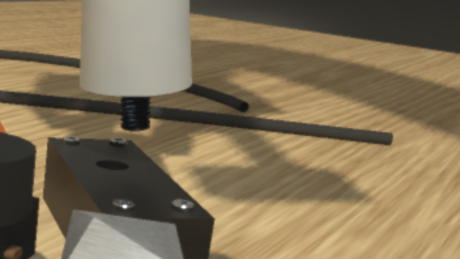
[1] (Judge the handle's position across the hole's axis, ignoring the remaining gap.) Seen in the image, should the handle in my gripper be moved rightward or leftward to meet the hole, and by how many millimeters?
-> Leftward, 4.8 mm

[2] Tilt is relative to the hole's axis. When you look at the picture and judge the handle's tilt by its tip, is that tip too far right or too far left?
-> The tip is too far right.

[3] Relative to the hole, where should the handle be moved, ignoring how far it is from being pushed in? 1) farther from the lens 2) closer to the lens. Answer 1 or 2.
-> 2

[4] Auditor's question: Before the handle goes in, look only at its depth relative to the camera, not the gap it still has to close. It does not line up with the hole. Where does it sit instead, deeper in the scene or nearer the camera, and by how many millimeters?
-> Deeper in the scene, 7.3 mm

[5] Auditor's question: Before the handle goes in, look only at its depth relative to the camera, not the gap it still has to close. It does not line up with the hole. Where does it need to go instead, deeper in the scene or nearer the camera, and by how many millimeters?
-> Nearer the camera, 7.3 mm
